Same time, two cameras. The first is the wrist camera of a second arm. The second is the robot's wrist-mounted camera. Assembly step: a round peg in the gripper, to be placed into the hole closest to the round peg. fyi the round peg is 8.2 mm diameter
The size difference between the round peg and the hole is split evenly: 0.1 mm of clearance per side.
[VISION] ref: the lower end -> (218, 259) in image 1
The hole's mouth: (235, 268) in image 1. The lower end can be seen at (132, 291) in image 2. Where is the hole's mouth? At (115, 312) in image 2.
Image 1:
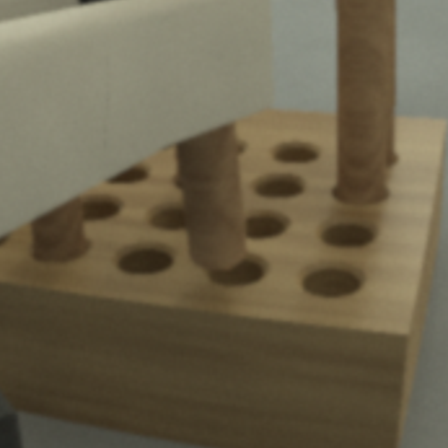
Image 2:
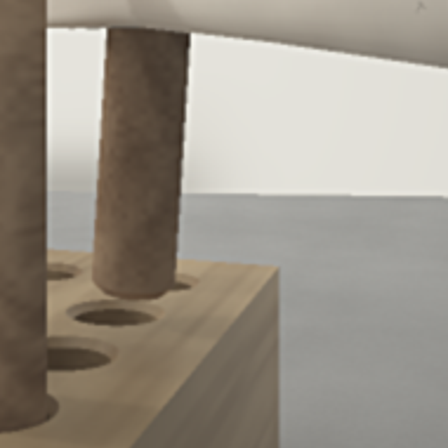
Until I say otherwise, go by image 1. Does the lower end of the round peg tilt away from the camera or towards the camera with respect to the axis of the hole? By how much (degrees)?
3° away

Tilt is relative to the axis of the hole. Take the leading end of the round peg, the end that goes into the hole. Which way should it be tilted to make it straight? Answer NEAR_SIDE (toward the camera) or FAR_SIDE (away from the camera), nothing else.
NEAR_SIDE

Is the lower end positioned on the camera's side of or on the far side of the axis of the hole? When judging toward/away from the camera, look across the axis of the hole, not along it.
camera's side

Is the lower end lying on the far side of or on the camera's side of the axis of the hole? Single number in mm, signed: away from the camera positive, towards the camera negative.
-1.8

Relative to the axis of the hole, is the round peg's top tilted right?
no

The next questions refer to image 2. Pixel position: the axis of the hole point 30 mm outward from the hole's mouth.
(115, 12)

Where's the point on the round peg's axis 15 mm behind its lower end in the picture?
(142, 138)

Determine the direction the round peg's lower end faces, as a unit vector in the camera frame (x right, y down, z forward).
[-0.06, 1.00, 0.06]

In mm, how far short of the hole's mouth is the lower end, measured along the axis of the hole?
2.7 mm

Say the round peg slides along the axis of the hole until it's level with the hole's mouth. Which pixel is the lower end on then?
(132, 319)

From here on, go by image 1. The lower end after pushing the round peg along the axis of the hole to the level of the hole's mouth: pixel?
(219, 275)
